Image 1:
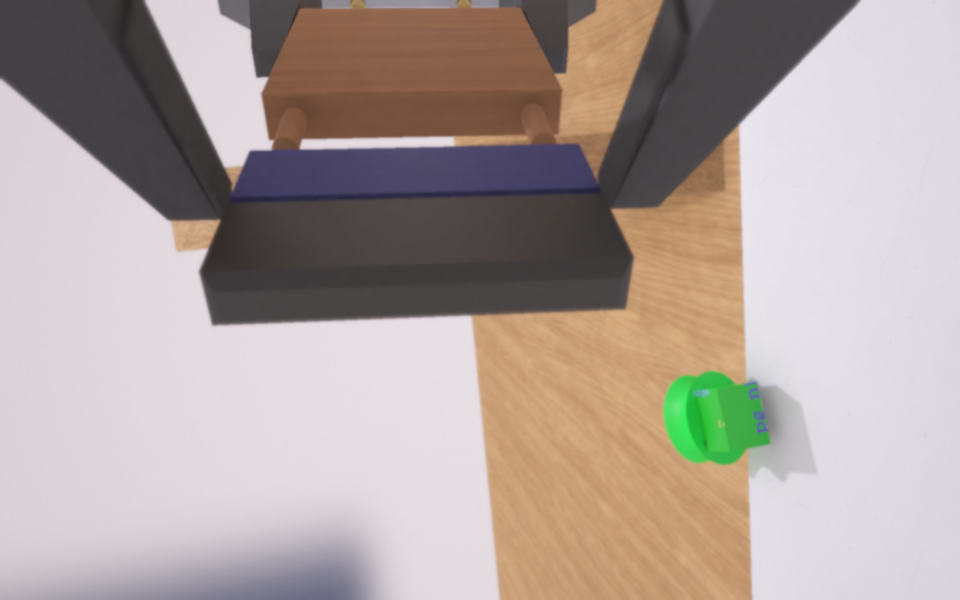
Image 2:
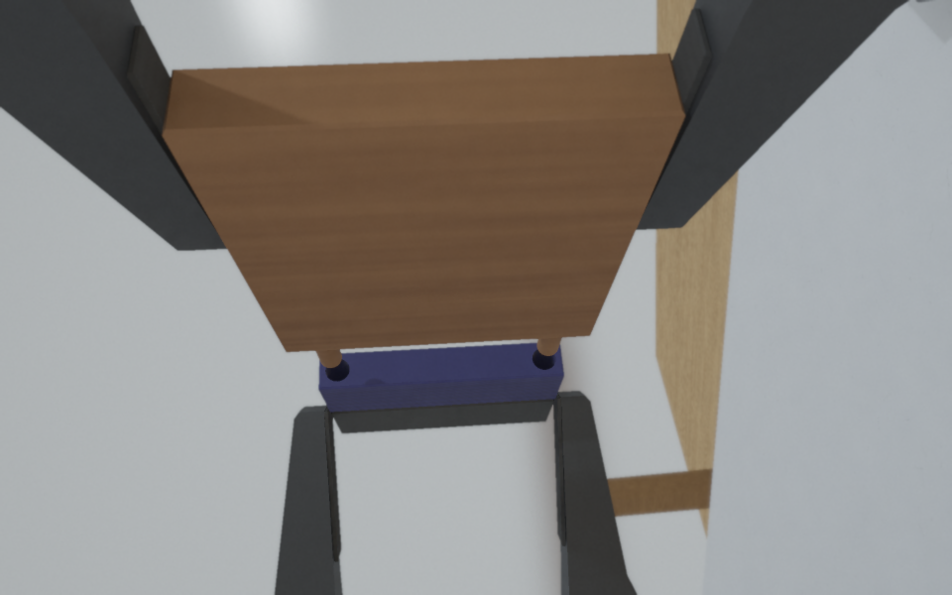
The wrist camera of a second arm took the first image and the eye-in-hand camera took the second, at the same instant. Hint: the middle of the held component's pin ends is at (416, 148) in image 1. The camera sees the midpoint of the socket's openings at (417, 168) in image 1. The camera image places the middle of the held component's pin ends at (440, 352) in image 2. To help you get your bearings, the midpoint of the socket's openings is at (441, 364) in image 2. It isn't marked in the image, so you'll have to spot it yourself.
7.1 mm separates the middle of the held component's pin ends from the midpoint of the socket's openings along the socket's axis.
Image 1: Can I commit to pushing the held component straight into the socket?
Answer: Yes. It's lined up and straight, so push it straight in.
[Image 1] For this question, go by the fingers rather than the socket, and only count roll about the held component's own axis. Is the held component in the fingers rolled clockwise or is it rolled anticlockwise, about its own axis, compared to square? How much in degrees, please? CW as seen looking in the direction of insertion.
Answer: 0 deg
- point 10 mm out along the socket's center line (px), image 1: (417, 143)
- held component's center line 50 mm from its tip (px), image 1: (413, 56)
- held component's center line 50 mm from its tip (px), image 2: (433, 216)
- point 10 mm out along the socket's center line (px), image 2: (440, 346)
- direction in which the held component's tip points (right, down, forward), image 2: [-0.03, 0.44, 0.90]
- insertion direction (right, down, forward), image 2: [-0.03, 0.44, 0.90]
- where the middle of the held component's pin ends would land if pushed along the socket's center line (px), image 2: (440, 365)
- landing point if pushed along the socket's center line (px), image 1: (416, 167)
